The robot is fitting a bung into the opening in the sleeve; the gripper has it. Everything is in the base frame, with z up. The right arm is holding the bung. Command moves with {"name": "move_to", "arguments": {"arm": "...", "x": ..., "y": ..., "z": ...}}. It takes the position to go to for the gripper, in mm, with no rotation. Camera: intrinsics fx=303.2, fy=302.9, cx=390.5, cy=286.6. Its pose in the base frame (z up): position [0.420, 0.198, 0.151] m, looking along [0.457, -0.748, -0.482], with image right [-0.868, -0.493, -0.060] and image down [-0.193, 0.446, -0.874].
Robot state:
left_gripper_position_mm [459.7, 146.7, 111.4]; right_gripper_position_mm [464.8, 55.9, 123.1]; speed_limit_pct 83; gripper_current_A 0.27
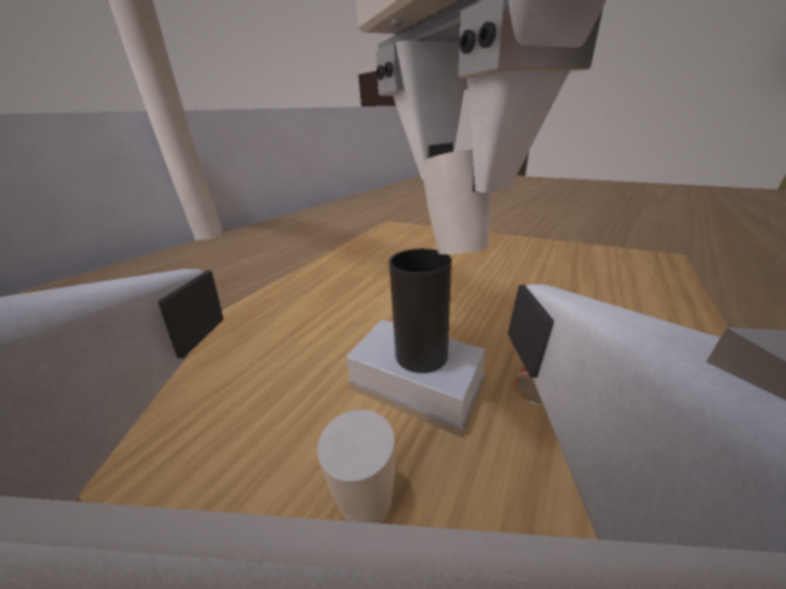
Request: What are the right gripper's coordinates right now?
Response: [464.8, 55.9, 123.1]
